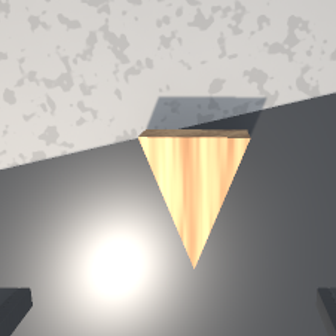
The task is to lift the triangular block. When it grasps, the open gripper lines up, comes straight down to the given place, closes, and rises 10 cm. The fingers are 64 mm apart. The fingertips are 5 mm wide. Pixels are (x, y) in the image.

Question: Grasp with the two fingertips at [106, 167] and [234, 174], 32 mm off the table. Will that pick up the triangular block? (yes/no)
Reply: no
